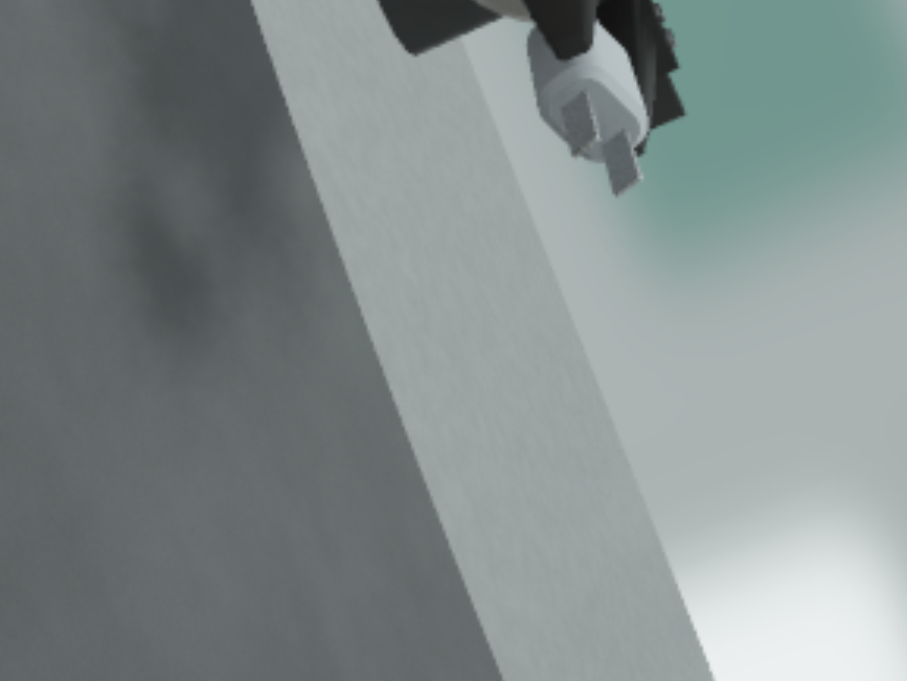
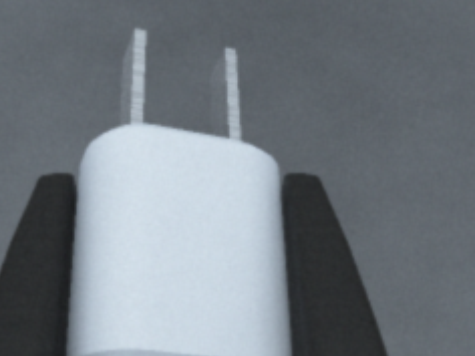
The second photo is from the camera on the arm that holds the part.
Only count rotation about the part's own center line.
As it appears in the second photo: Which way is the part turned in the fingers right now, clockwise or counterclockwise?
Clockwise
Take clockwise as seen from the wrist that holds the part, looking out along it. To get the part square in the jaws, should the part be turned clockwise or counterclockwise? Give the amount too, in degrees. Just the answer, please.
Counterclockwise, 17 degrees
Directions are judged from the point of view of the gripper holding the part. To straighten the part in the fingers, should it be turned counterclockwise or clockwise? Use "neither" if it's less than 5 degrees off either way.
Counterclockwise
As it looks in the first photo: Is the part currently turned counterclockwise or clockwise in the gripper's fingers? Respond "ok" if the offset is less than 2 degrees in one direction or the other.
Counterclockwise
